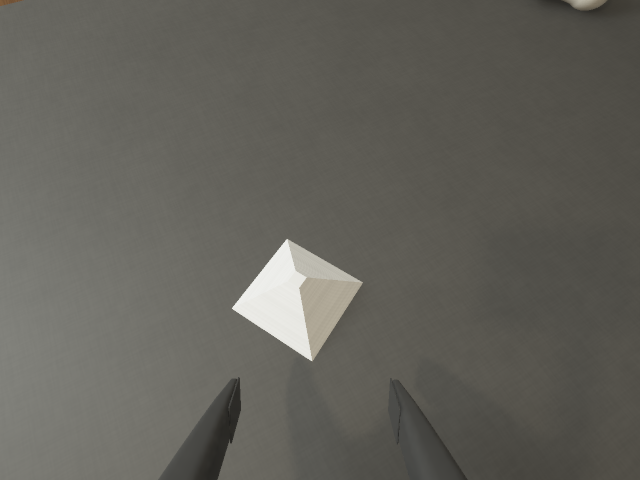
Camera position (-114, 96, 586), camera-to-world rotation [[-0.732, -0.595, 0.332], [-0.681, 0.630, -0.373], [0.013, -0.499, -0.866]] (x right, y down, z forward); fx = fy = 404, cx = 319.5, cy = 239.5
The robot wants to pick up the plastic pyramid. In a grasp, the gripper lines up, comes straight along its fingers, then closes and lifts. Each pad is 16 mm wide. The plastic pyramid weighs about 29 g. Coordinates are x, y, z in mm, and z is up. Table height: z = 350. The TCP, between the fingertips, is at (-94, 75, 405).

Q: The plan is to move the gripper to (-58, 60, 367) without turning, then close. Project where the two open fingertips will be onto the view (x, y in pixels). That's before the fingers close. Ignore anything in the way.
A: (227, 337) and (342, 338)

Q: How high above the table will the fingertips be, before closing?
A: 17 mm

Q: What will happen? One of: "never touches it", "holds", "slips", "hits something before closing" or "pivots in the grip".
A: never touches it

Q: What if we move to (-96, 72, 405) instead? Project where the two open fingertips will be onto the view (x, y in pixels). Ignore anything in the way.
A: (248, 390) and (396, 391)

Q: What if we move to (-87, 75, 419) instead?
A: (222, 374) and (380, 375)

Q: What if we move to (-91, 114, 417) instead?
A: (150, 464) and (322, 465)

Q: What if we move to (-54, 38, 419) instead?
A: (238, 262) and (375, 264)

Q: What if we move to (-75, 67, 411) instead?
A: (221, 345) and (366, 346)

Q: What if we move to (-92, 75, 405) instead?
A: (237, 389) and (384, 390)

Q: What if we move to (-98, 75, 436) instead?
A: (234, 386) and (412, 387)
